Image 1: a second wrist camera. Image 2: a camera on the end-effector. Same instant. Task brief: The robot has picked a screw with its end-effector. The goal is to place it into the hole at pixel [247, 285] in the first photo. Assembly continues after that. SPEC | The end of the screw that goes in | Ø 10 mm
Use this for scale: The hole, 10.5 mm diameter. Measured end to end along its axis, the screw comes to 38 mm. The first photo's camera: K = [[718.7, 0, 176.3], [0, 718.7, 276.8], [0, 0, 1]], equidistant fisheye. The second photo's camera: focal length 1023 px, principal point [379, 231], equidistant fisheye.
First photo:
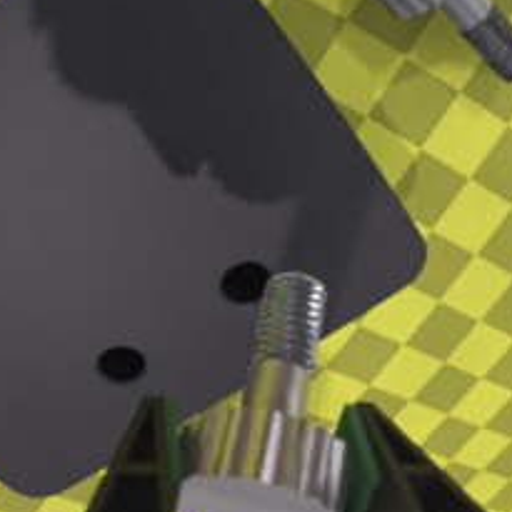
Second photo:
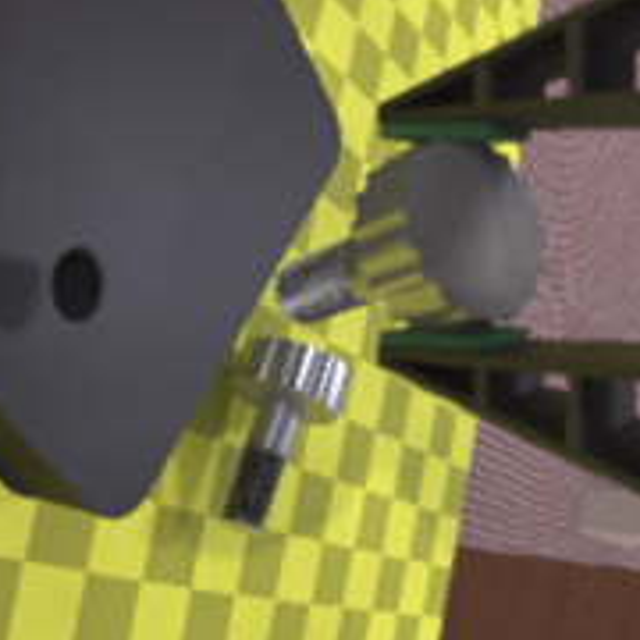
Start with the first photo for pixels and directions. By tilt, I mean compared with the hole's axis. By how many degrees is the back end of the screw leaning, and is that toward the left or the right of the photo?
22°, toward the left.
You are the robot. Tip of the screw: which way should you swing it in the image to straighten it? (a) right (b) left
b
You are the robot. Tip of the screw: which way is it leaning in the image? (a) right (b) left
a
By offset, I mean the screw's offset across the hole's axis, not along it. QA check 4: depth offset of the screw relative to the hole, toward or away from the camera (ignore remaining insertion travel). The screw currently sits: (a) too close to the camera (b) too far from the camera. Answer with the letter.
a
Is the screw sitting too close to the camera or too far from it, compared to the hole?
Too close
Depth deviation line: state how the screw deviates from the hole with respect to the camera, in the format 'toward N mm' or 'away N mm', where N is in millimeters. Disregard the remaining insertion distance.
toward 16.3 mm
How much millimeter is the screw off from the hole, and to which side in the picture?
8.2 mm to the right
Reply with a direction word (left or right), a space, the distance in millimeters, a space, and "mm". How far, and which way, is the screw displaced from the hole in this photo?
right 8.2 mm
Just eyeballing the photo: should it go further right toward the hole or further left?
It should go further left.
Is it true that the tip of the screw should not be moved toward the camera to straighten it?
Yes
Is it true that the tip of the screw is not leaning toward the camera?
No
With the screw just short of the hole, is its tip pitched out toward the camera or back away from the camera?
Out toward the camera
